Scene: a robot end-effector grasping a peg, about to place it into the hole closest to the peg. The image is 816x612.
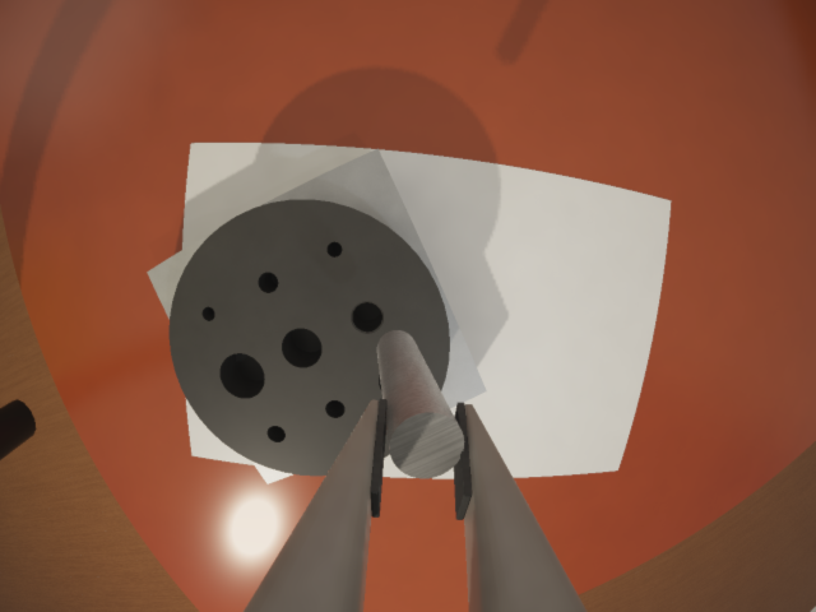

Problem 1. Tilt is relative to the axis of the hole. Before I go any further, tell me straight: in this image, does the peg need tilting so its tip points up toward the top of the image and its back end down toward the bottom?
Yes
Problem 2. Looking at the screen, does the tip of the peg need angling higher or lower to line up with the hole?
Higher
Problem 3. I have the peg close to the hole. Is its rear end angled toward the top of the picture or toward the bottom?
Top
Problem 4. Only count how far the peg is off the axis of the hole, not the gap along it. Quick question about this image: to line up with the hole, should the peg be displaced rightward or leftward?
It should be displaced leftward.
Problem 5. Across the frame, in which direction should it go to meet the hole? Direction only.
left
